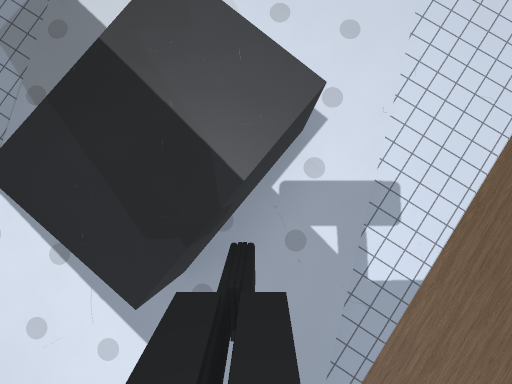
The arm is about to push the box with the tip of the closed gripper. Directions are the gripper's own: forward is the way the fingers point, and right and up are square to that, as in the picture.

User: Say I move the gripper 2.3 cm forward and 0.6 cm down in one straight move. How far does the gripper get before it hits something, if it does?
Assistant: All the way

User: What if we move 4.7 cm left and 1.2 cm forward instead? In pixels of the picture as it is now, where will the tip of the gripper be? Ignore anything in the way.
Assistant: (158, 253)

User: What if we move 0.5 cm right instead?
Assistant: (252, 262)

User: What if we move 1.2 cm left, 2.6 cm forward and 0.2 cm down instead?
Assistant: (225, 246)

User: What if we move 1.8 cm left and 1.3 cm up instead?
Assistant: (206, 239)
